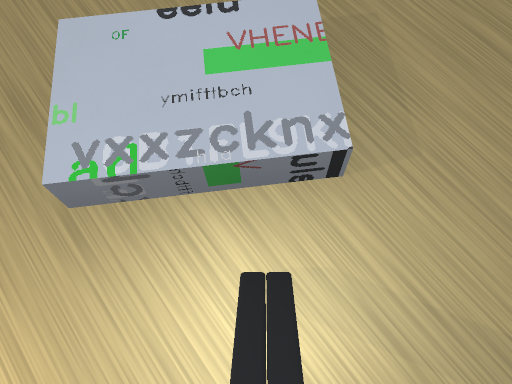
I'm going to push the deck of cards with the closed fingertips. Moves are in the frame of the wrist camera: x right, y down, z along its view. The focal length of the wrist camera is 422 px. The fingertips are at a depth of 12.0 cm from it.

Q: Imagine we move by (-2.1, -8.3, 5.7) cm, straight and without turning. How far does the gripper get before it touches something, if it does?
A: About 1.6 cm

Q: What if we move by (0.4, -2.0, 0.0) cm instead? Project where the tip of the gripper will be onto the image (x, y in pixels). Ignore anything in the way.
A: (278, 216)

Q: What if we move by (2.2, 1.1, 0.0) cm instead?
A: (344, 323)

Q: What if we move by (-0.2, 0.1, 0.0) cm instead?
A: (259, 288)
